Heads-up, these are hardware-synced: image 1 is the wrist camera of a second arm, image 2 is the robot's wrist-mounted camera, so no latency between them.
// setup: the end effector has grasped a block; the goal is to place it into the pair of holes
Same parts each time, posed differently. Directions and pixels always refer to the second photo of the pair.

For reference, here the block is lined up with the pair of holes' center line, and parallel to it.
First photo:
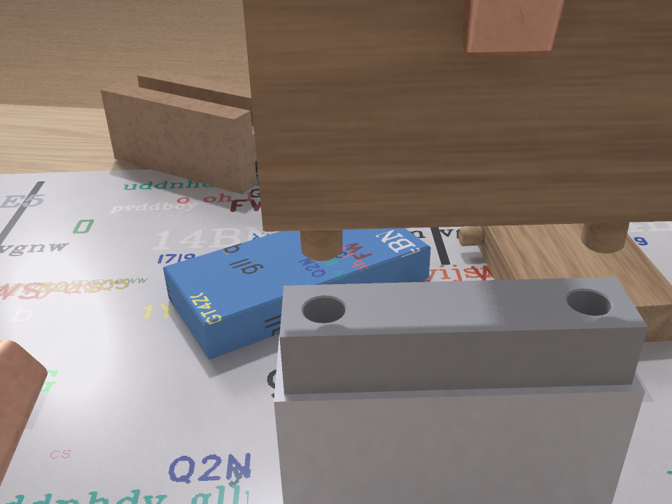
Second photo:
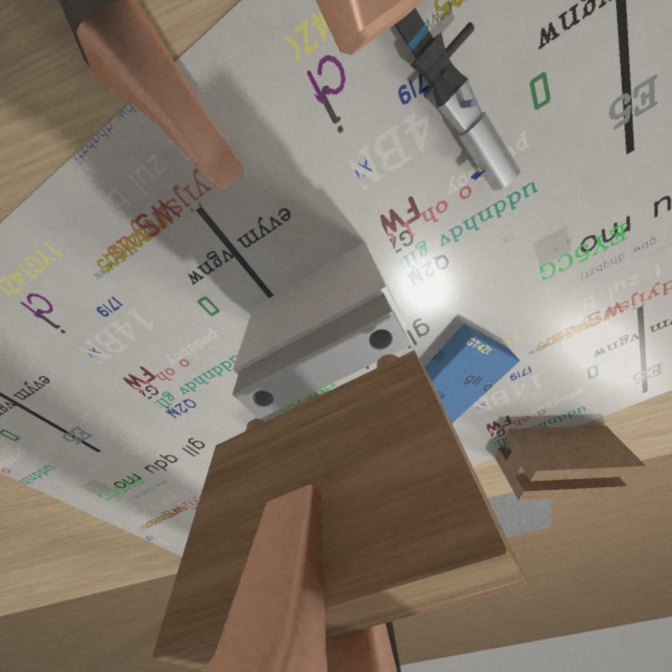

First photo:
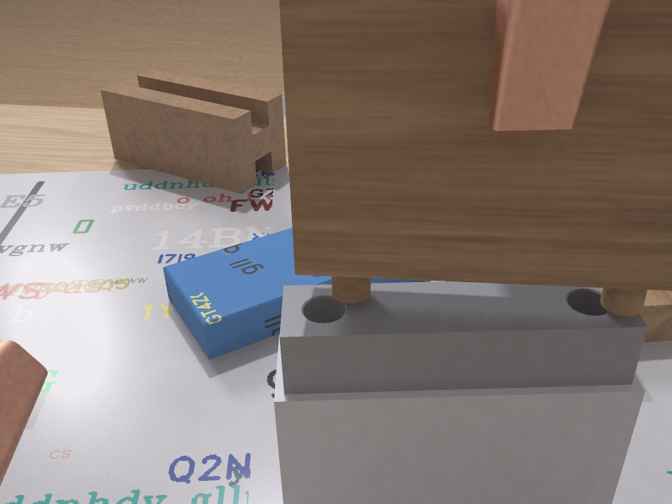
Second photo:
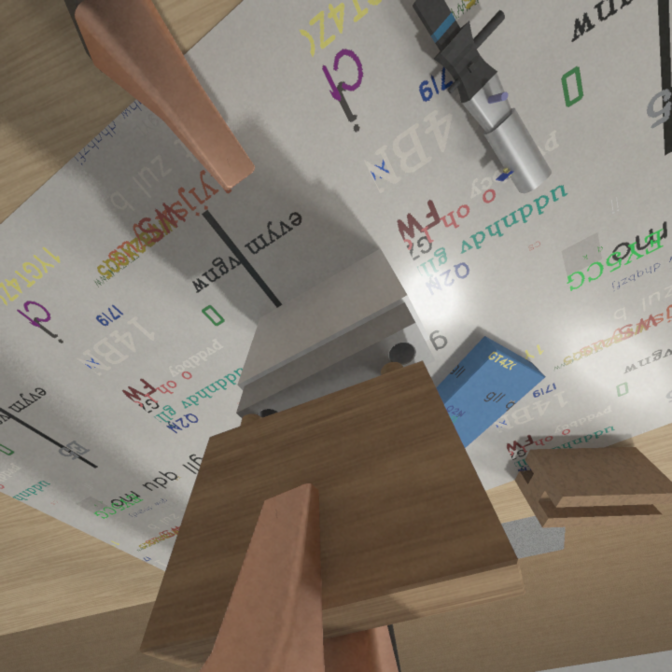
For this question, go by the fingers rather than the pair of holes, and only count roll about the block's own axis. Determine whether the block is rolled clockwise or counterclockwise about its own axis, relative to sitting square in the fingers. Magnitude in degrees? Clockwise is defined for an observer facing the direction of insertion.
7° clockwise
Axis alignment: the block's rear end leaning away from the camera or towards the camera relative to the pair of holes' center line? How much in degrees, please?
2° away
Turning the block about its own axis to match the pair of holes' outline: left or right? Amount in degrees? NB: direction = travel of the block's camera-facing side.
7° left

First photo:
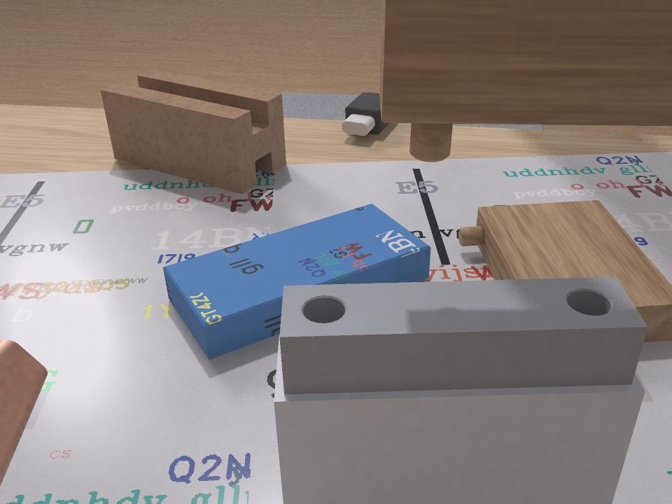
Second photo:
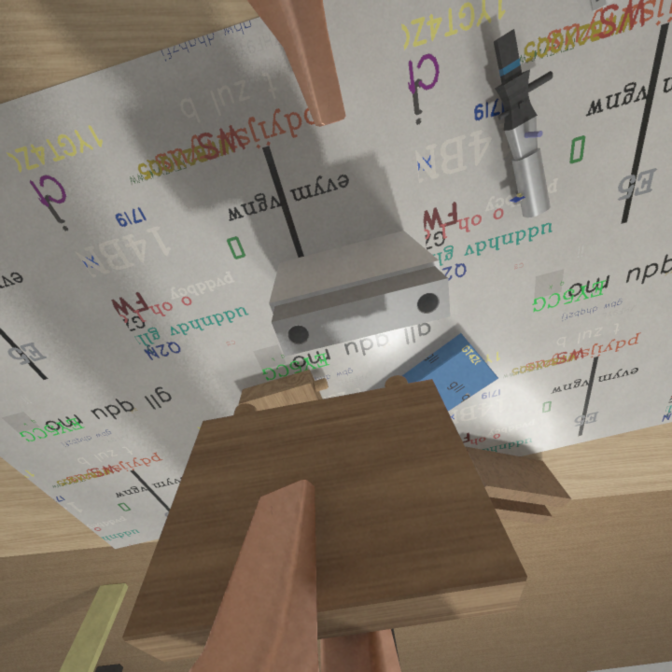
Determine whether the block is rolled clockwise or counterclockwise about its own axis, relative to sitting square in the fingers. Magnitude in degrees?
20° clockwise
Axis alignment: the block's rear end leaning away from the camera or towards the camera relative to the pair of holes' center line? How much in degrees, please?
3° away
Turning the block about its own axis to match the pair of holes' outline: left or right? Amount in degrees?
3° left

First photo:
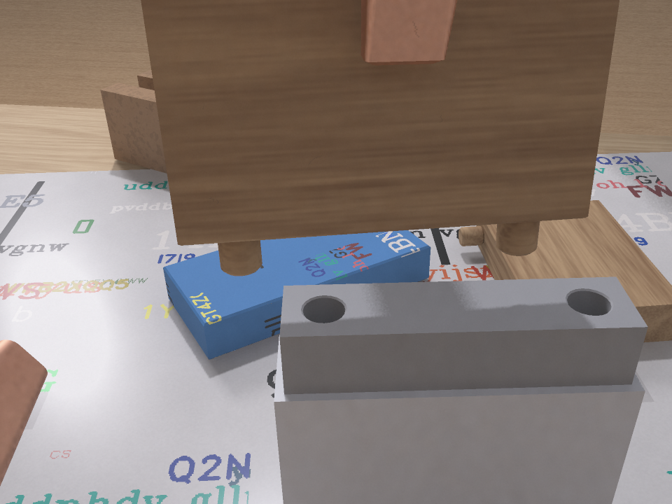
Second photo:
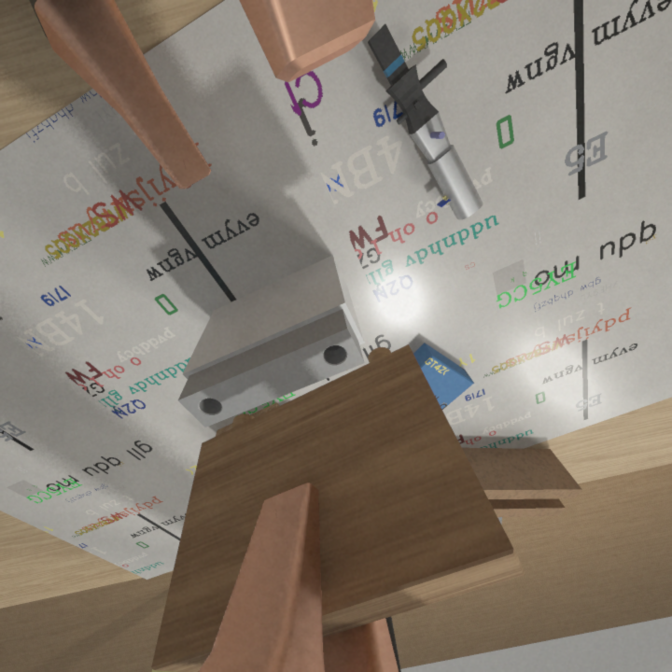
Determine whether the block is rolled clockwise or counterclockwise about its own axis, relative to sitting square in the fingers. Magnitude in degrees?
2° clockwise
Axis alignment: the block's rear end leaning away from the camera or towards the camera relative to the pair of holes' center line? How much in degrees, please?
4° away
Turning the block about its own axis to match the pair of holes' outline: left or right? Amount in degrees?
4° right
